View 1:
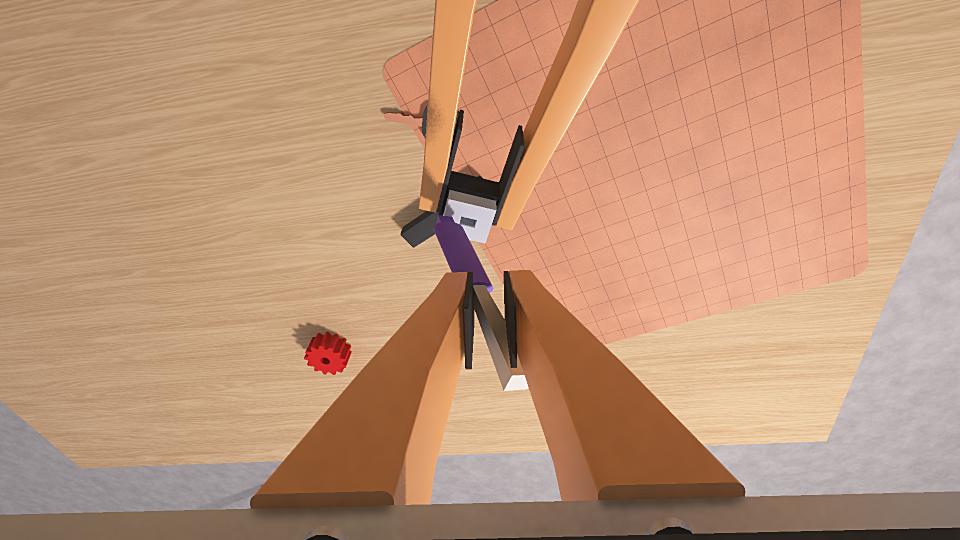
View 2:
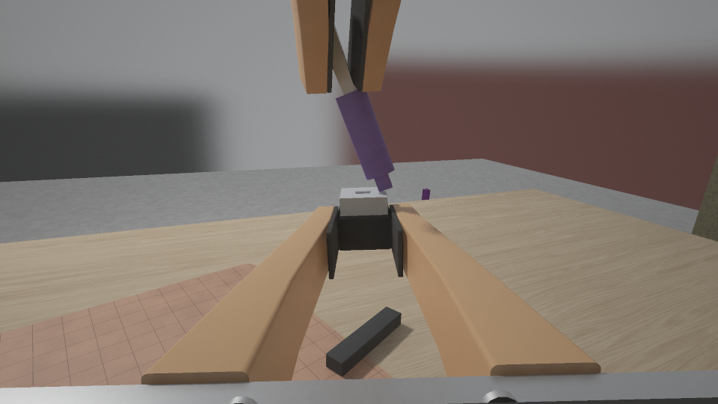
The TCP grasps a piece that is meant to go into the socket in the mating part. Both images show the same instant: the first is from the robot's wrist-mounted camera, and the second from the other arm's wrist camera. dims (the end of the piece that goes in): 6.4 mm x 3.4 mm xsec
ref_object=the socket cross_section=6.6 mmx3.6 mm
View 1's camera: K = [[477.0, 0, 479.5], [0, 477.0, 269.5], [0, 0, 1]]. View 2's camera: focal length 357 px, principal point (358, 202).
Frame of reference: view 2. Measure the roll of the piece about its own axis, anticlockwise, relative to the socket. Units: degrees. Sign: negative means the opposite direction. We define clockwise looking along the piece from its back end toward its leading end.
-3

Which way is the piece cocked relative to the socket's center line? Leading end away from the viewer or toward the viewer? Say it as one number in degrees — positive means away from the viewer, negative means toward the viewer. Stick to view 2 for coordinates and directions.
1

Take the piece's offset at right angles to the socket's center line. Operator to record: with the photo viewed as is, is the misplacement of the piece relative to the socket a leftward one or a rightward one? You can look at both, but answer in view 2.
Rightward

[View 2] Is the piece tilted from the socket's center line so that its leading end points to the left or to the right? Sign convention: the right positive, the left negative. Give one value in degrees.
19

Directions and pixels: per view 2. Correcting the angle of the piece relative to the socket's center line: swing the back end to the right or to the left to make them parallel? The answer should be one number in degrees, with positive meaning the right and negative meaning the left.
19

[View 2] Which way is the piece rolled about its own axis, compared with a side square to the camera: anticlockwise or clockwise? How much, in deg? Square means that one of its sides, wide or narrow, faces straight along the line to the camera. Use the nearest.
Unclear from this view: somewhere between 31° clockwise and 3° anticlockwise. A closer look or another angle would help.

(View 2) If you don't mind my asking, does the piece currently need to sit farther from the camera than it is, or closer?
closer

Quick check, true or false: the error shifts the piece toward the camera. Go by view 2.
False

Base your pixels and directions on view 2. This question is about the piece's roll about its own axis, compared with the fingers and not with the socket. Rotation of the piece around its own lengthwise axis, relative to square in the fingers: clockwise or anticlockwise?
clockwise
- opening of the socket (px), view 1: (467, 222)
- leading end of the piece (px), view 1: (444, 219)
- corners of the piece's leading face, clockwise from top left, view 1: (438, 215), (452, 216), (449, 222), (435, 221)
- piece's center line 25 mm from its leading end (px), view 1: (461, 255)
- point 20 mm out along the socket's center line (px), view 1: (466, 249)
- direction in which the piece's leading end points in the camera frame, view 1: [-0.32, -0.64, 0.70]
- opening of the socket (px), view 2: (363, 192)
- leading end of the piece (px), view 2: (385, 188)
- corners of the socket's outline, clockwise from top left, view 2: (356, 191), (370, 191), (370, 193), (355, 193)
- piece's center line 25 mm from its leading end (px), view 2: (366, 136)
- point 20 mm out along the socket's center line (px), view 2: (361, 147)
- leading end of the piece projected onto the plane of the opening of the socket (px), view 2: (385, 191)
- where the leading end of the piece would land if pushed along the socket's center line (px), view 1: (444, 217)

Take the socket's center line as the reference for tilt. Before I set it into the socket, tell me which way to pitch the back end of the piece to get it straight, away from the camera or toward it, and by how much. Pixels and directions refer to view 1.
Toward the camera by 3°

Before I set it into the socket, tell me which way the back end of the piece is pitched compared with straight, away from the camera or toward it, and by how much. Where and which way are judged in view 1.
Away from the camera by 3°
